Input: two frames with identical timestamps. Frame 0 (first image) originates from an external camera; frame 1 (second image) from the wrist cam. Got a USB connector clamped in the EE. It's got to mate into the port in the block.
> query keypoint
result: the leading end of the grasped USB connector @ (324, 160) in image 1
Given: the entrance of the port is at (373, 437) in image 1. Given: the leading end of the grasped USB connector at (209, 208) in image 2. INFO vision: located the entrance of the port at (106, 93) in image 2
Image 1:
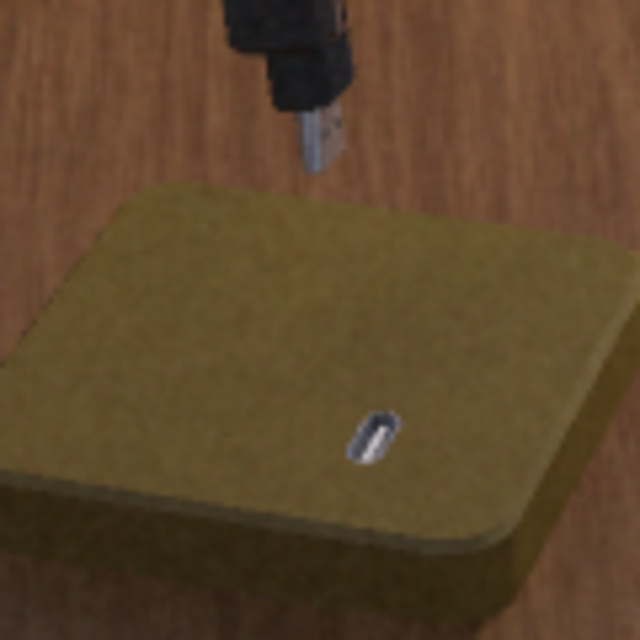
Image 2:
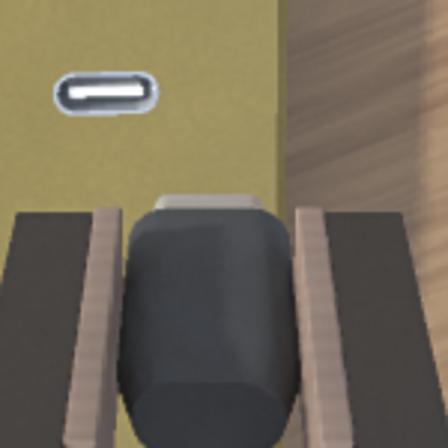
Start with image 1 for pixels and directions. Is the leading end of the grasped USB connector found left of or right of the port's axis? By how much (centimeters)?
left, 0.36 cm
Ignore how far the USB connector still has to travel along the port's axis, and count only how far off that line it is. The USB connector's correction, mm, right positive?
3.6 mm
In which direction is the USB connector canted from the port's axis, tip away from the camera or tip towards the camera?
towards
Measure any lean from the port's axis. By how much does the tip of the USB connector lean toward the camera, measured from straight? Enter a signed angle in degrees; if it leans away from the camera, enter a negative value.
11°
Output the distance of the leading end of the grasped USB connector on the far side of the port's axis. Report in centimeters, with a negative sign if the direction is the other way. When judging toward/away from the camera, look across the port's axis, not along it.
-0.31
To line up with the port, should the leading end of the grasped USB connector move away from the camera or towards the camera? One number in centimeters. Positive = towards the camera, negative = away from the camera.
-0.31
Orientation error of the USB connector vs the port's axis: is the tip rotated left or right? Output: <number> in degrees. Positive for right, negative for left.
5
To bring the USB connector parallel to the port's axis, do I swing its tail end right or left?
right
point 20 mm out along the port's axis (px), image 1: (365, 272)
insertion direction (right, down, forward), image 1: [0.06, 0.89, 0.45]
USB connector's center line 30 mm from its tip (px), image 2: (209, 394)
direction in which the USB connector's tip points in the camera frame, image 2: [0.00, -0.40, 0.92]
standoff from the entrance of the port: 3.50 cm
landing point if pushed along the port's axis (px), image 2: (151, 116)
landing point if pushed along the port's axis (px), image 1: (339, 455)
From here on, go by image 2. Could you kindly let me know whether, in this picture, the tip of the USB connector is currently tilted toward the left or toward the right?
The tip is tilted toward the right.
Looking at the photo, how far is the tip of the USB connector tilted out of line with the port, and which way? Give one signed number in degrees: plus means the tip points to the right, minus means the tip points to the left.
9°
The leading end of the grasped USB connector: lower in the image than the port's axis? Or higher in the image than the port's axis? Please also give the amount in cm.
lower, 0.23 cm
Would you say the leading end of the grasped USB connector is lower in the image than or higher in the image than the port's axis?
lower
